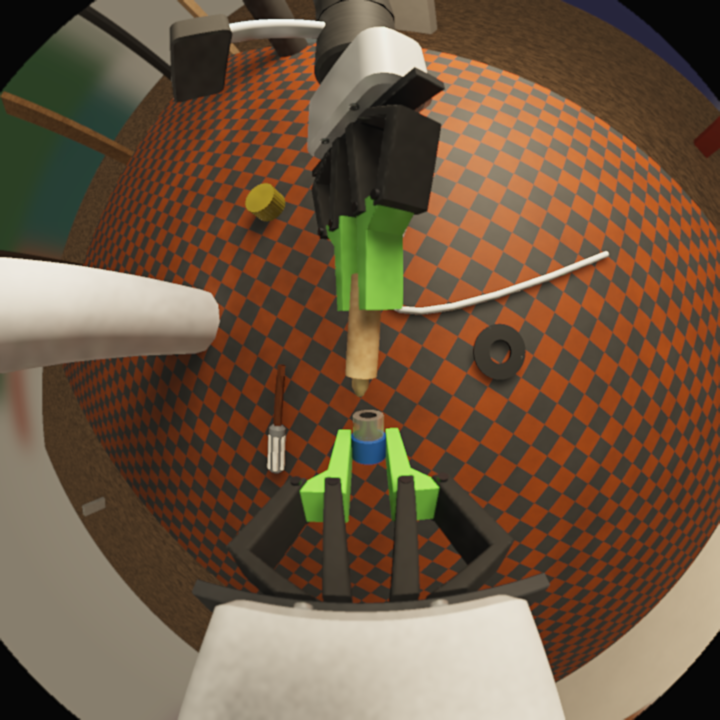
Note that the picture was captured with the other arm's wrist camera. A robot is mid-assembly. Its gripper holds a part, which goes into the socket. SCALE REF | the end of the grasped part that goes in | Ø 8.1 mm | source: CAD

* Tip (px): (359, 395)
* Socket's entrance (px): (368, 415)
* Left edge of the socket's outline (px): (359, 415)
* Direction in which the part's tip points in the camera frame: [-0.06, 0.98, 0.18]
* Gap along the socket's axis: 11 mm
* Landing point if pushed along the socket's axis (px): (360, 417)

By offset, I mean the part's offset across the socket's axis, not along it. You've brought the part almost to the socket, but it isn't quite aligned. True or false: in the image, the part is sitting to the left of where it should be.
True

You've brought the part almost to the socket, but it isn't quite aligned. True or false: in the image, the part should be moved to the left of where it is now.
False

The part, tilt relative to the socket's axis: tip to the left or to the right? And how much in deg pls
5.1° left

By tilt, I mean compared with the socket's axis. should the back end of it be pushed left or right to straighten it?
left

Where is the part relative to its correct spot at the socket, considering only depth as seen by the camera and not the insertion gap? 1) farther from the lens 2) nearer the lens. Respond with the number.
2
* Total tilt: 5.1°
